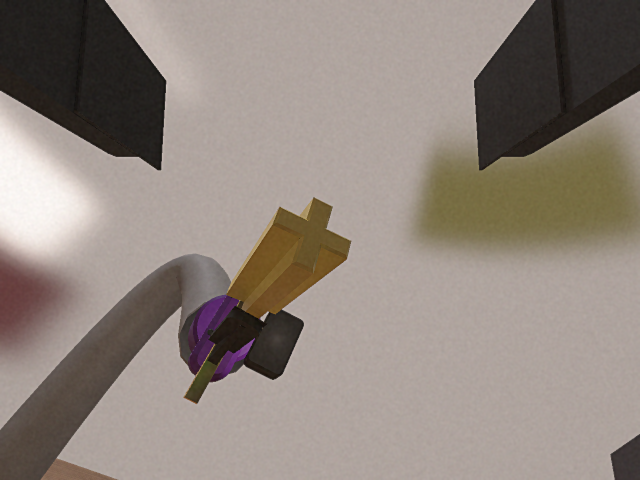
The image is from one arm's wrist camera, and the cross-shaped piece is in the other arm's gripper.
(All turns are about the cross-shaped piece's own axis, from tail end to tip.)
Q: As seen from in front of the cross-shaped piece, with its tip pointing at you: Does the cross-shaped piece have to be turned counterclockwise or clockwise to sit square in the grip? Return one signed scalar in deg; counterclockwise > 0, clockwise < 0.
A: -8

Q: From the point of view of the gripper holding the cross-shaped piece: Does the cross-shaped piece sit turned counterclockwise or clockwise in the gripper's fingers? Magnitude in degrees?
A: clockwise, 8 deg

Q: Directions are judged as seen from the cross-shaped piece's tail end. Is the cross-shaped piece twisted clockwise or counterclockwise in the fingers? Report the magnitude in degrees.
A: clockwise, 8 deg
